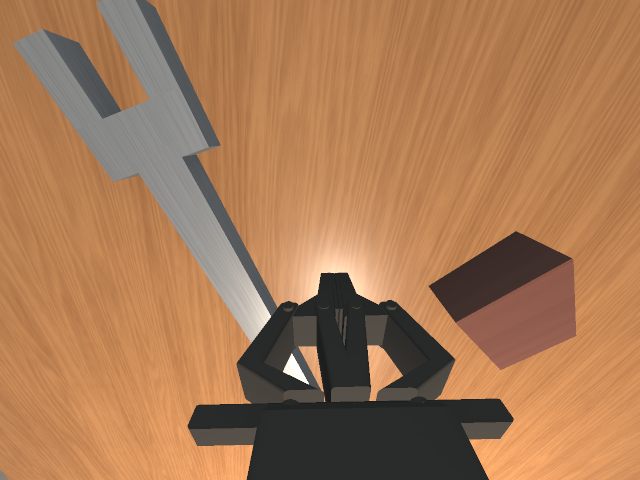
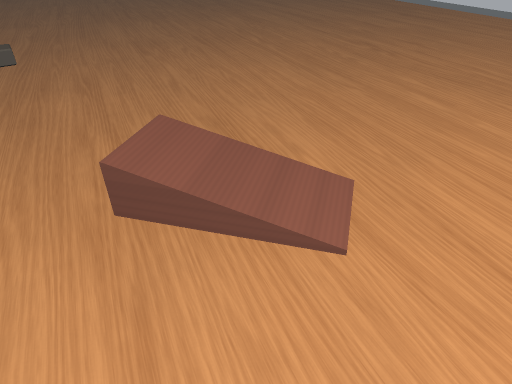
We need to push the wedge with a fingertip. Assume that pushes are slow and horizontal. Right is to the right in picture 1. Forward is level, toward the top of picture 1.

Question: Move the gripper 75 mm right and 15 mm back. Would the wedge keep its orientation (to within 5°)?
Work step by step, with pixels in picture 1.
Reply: The push goes from (333, 286) to (457, 305).
In picture 1, it goes mostly right.
The center of mass is at (508, 309). Projected to the push's height, it's at (513, 313).
The push's line passes through the center of mass.
Pushing right, through the center of mass, slides it with almost no turn.
Answer: Yes
